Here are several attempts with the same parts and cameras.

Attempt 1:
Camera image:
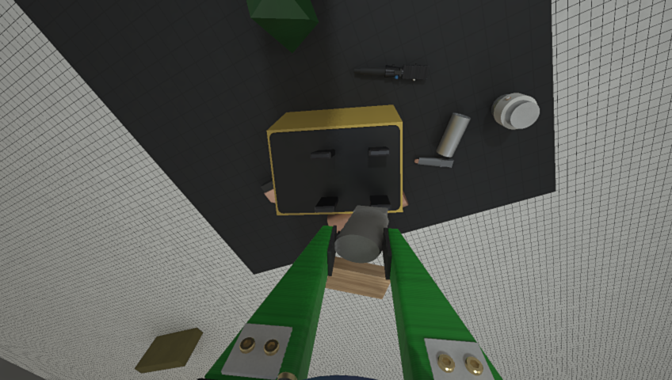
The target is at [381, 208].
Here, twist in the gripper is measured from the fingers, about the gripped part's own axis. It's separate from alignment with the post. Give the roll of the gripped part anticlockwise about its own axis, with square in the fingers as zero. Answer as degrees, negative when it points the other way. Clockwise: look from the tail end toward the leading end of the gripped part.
0
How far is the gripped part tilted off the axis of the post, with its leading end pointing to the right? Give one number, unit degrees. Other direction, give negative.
+10
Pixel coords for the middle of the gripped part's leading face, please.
[371, 214]

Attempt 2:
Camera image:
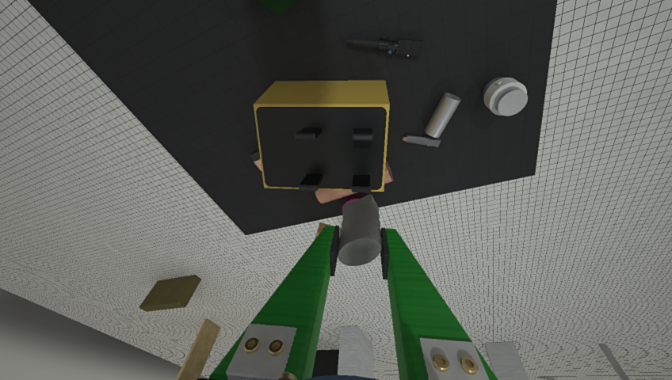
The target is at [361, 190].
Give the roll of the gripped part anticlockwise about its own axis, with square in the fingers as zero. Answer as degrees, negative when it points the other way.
+29
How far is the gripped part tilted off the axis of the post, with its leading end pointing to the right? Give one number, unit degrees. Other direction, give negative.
0
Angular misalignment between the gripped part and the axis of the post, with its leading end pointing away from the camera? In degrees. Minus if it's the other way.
0
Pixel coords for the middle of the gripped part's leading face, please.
[360, 206]

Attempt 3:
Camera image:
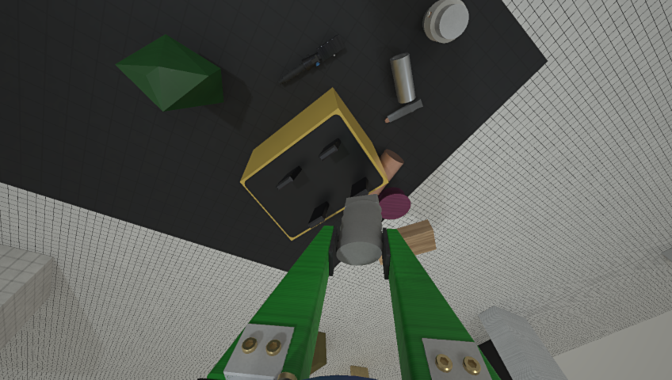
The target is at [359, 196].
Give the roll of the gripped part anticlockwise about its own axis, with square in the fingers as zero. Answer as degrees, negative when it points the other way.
+12
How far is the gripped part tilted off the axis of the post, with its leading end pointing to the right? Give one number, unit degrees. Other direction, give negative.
+2
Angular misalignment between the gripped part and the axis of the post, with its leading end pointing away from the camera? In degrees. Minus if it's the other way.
-4
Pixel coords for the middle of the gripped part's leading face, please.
[363, 202]

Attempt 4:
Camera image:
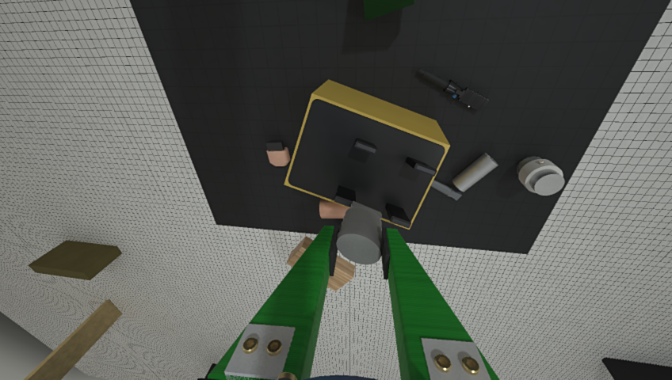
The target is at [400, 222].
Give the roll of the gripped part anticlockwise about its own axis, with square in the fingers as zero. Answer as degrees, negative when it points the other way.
-20
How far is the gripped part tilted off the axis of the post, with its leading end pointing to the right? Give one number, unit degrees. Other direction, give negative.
+5
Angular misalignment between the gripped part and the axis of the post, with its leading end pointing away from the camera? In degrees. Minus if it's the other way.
+3
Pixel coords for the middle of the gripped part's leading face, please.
[364, 213]
